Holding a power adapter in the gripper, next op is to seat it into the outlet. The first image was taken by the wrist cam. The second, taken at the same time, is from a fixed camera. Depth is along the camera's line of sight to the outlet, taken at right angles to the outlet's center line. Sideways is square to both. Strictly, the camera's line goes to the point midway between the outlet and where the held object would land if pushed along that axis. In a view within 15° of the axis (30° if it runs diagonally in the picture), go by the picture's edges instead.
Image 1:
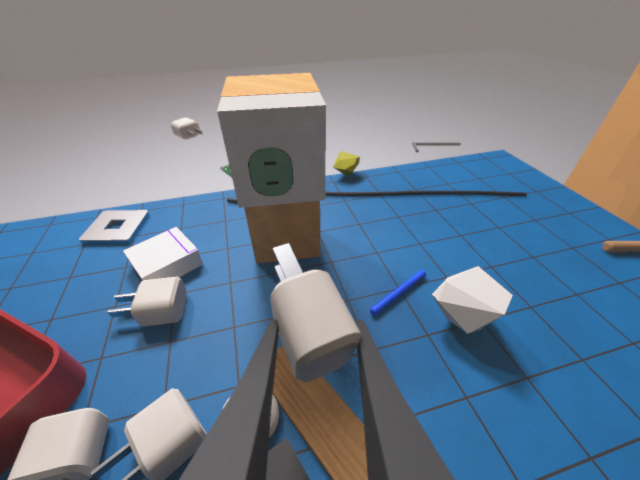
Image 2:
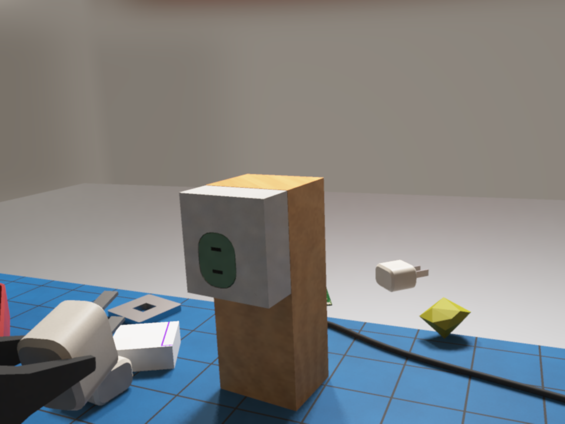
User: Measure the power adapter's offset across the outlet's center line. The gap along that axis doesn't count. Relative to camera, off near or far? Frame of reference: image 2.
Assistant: Near
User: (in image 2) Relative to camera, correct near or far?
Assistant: Far
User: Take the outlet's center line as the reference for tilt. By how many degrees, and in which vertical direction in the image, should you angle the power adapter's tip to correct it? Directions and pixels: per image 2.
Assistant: 17.4° down
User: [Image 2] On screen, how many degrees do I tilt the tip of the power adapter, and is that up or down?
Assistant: 17.4°, down
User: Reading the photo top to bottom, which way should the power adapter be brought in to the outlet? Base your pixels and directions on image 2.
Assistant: Toward the bottom
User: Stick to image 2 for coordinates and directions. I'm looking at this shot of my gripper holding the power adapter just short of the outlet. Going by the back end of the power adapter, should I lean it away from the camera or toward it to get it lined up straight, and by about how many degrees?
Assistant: Away from the camera, 9.2°
